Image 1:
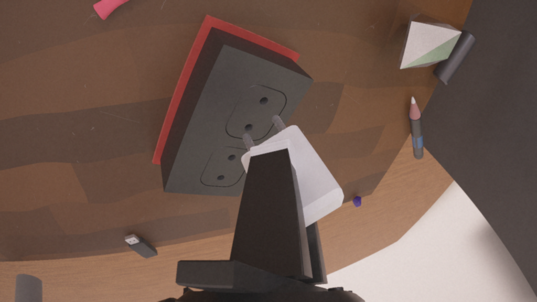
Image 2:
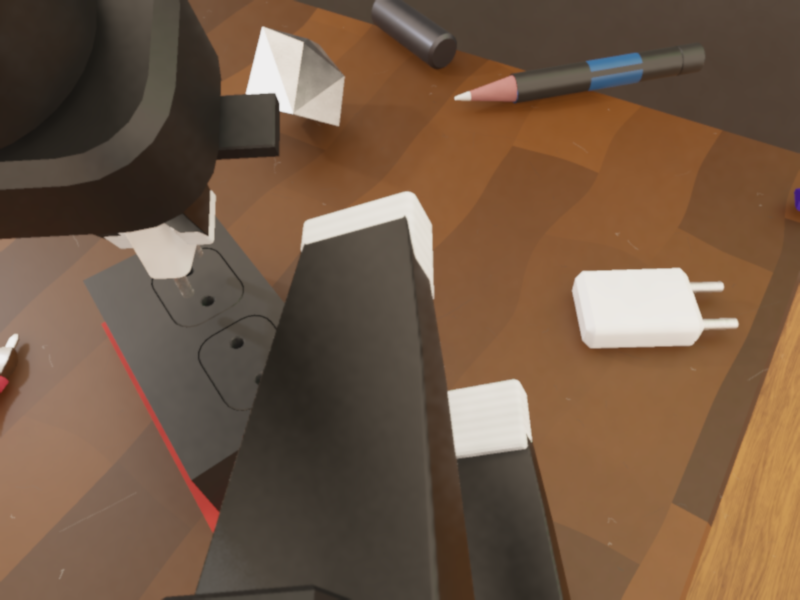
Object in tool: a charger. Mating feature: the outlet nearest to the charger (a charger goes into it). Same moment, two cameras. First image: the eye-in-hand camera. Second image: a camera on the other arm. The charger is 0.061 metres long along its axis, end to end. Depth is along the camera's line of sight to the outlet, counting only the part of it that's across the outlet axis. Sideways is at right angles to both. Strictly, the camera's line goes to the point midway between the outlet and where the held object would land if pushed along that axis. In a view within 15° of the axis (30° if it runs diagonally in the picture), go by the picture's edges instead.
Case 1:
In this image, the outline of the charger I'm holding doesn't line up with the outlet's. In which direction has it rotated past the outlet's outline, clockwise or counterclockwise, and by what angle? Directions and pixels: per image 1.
Clockwise, 35.3°.
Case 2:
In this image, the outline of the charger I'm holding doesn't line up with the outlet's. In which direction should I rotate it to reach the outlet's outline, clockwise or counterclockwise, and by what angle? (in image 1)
Counterclockwise, 35.3°.
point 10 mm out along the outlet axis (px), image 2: (188, 269)
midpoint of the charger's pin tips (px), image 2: (193, 274)
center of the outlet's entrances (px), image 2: (197, 285)
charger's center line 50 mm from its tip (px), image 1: (300, 197)
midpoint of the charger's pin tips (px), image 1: (260, 126)
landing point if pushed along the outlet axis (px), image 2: (200, 288)
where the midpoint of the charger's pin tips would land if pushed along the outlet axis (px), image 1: (255, 118)
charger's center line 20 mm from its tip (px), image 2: (175, 238)
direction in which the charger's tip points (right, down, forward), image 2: [0.05, 0.60, 0.80]
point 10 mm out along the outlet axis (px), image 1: (262, 125)
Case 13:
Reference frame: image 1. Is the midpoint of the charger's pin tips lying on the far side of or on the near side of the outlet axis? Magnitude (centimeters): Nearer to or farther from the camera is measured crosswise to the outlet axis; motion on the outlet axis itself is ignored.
far side, 0.16 cm
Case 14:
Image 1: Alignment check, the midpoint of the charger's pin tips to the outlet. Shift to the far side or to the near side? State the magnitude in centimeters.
near side, 0.16 cm
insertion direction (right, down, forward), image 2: [0.05, 0.60, 0.80]
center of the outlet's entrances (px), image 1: (256, 114)
